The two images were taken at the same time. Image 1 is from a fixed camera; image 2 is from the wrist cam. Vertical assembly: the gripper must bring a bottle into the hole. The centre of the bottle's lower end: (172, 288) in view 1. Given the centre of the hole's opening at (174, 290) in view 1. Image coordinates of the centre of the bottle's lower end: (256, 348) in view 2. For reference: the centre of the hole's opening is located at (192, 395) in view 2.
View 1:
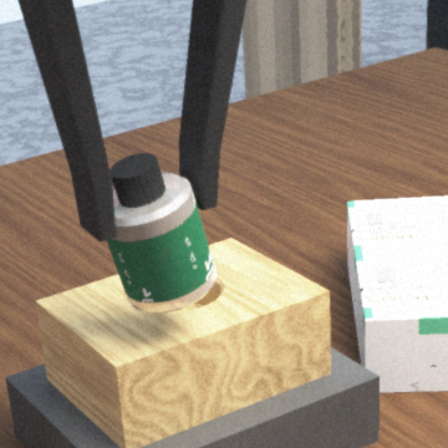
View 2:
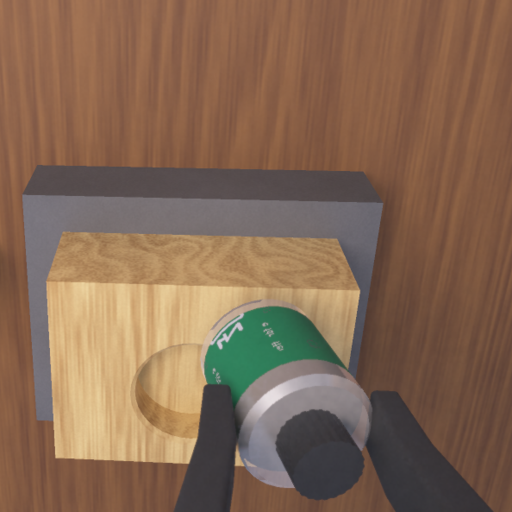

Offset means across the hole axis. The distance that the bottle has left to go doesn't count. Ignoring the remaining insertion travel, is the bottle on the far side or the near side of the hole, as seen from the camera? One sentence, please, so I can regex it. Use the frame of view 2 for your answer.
It is on the near side.
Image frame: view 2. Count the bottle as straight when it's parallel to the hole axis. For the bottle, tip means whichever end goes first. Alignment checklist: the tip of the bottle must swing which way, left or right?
right
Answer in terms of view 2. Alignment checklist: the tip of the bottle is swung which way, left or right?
left
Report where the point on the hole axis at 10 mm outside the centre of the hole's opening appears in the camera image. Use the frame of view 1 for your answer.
(172, 267)
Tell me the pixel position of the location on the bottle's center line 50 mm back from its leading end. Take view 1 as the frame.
(135, 173)
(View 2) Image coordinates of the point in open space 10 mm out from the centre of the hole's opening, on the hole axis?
(192, 414)
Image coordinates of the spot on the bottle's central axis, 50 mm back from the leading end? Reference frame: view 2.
(323, 461)
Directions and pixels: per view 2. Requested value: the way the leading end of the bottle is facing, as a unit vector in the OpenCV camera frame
[-0.16, -0.42, 0.89]
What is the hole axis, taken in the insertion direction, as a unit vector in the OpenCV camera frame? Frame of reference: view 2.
[0.07, -0.44, 0.90]
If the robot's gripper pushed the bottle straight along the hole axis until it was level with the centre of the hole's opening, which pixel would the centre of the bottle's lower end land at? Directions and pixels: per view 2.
(251, 317)
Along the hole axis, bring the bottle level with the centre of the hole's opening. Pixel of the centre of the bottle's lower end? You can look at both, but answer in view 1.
(176, 329)
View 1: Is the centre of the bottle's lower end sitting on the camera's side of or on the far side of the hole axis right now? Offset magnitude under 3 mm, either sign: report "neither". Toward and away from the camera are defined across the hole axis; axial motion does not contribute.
Camera's side
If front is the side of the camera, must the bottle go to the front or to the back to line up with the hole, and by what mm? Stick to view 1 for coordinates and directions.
To the back, 35.5 mm.
